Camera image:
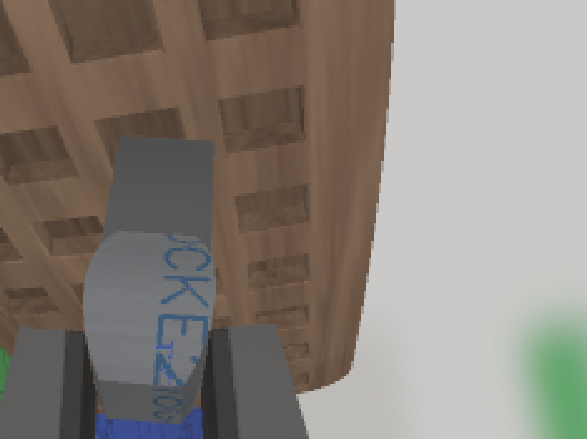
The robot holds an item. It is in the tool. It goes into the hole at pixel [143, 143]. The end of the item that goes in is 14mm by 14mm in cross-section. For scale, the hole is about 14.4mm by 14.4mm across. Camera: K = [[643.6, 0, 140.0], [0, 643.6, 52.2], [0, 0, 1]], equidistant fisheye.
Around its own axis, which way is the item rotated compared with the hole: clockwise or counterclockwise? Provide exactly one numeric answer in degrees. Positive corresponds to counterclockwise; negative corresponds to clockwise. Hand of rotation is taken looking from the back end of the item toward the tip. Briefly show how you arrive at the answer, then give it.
Across its tip, its midline runs from (123, 165) to (209, 170)
Matched to the hole, that would run from (125, 170) to (208, 165)
So it's rolled about 11° clockwise
So: -11
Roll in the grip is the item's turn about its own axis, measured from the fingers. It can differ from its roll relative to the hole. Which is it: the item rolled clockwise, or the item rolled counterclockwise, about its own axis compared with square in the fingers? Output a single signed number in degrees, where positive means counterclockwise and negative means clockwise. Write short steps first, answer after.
Across its tip, its midline runs from (123, 165) to (209, 170)
Square in the fingers, that would run from (123, 165) to (209, 170)
So it's rolled about 0°
So: 0
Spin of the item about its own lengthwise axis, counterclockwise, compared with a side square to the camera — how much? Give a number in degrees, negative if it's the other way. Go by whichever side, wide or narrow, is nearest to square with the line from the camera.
3
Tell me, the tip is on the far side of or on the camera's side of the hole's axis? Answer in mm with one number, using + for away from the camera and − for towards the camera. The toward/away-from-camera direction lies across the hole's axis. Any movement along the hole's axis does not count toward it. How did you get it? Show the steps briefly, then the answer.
Tip at (166, 168), hole at (143, 143)
Gap along the axis ≈ 11.9 mm
Pushed straight in, it lands at (163, 113)
Its miss has a component of 29.1 px towards the camera
Scale that way ≈ 3.9 px/mm
Offset = 29.1 / 3.9 = 7.5 mm
So: -7.5
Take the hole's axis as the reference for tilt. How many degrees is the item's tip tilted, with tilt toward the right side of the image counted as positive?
6°
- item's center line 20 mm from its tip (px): (155, 277)
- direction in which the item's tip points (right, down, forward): [0.10, -0.62, 0.78]
